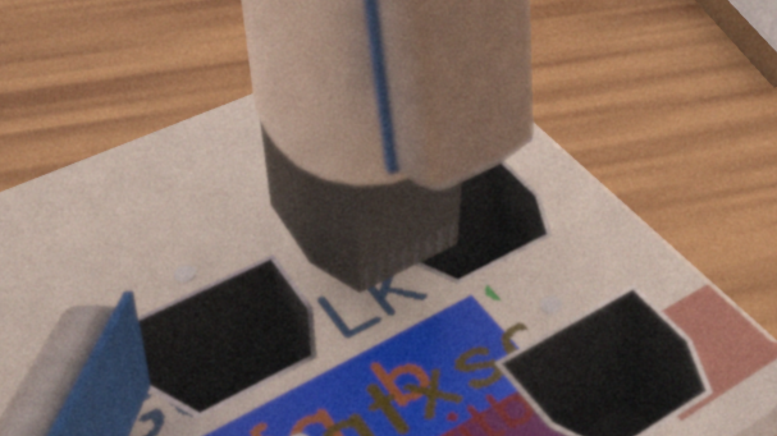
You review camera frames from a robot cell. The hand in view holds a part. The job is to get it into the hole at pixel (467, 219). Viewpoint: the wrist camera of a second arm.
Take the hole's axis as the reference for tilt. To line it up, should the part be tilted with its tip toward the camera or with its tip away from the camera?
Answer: Tilt it 11° with its tip toward the camera.
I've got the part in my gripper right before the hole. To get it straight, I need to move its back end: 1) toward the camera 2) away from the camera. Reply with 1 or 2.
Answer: 2
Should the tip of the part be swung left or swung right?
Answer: It should be swung right.
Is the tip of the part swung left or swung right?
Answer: It's swung left.
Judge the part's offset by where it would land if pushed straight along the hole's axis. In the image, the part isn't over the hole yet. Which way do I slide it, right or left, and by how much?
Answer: Right, 8.8 mm
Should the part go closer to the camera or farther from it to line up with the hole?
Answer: Farther
